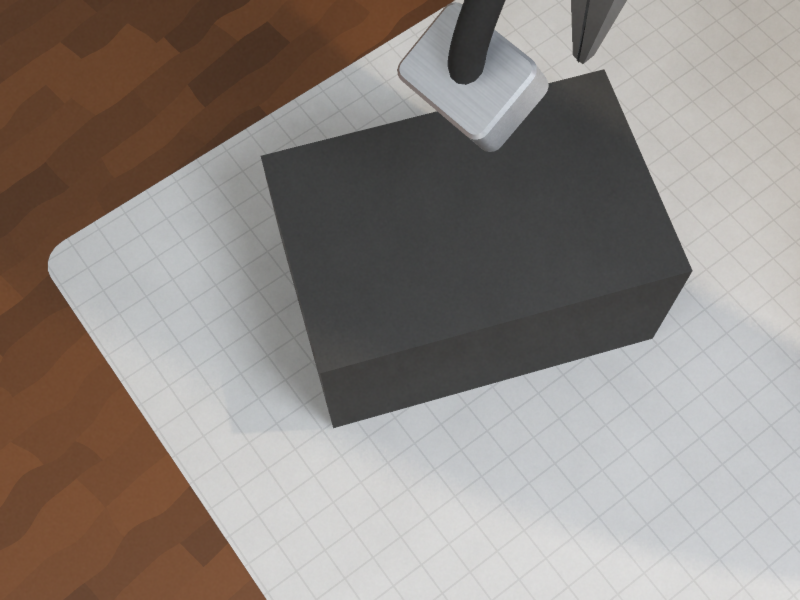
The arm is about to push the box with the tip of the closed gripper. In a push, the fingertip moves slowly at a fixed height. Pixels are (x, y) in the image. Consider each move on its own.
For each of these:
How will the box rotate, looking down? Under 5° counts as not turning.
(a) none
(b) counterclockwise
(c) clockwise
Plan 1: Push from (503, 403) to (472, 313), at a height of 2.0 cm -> a
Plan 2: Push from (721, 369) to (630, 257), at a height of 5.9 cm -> b
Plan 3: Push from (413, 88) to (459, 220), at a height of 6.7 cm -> a
